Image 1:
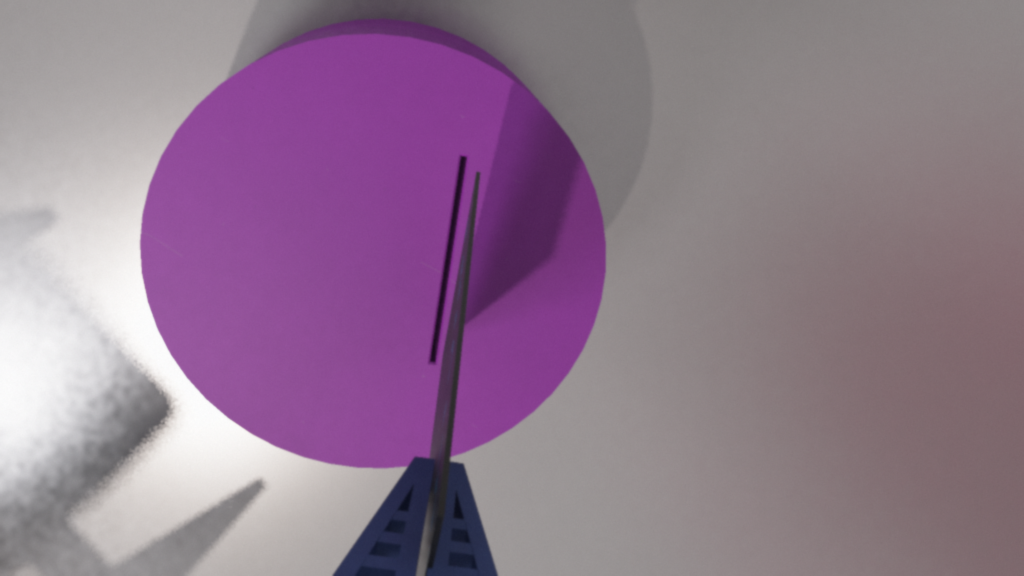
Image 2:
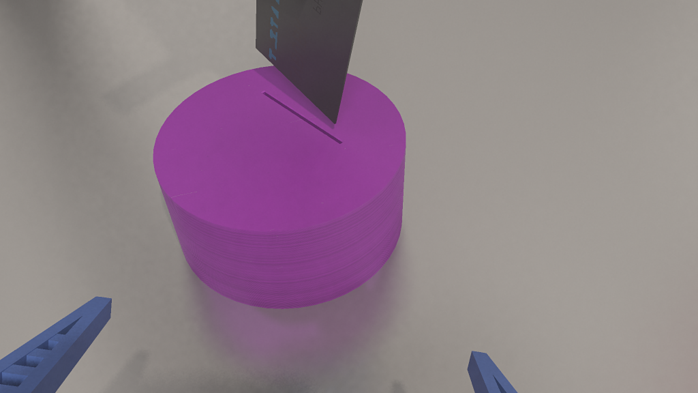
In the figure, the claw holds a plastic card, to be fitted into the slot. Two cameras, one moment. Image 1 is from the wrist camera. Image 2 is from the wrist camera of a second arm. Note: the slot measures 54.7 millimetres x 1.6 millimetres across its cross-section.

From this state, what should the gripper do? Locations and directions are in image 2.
Swing the plastic card's back end 8 degrees left and 17 degrees farther from the camera, pivoting on its tip. Move the plastic card 1 mm right and 4 mm closer to the camera. Then slide it straight in.

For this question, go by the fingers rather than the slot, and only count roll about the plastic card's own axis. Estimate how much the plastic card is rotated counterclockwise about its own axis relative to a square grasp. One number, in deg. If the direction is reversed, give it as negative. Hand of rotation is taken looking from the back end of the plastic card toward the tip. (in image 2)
-2

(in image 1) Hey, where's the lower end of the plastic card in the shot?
(460, 271)

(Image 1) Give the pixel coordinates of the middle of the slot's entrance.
(447, 264)

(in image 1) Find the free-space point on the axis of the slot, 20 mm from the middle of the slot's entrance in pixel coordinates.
(451, 294)

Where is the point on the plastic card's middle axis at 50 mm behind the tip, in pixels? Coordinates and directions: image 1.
(439, 438)

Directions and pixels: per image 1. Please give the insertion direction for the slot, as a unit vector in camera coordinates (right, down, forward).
[-0.11, -0.36, 0.92]

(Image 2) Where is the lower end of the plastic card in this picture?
(294, 84)

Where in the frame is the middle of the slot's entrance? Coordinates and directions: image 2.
(300, 115)

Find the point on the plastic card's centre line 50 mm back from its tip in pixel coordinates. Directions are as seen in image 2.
(303, 4)

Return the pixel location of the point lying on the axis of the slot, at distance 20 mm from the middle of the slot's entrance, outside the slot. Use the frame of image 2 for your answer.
(296, 80)

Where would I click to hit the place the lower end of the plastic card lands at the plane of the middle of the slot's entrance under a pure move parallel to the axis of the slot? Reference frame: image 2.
(297, 110)

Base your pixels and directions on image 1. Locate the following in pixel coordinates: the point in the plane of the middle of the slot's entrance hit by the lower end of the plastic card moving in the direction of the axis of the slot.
(457, 250)
